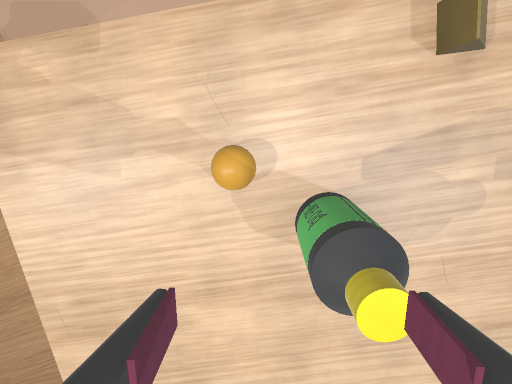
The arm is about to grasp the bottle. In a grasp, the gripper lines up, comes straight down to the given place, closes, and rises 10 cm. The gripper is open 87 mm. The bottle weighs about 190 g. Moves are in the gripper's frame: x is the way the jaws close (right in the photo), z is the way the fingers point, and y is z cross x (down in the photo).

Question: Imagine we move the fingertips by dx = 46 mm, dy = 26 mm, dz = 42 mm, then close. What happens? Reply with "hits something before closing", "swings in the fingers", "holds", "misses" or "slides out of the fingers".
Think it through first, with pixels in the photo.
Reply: Open fingertips: [287, 303] and [452, 306]
Their height above the table: 109 mm
Way in: clear.
The fingers overlap it by 21 mm from their tips.
Width at the pads: 27 mm
Once gripped, the pads press on it about 5° from head-on.
Weight: about 190 g
Center of mass: [343, 248], 8 mm horizontally from the middle of where it's gripped
The pads can hold that.
Answer: holds

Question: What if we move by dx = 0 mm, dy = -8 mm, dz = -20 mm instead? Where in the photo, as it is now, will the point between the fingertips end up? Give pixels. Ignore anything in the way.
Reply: [296, 323]

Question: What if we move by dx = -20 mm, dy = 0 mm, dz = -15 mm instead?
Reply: [233, 335]
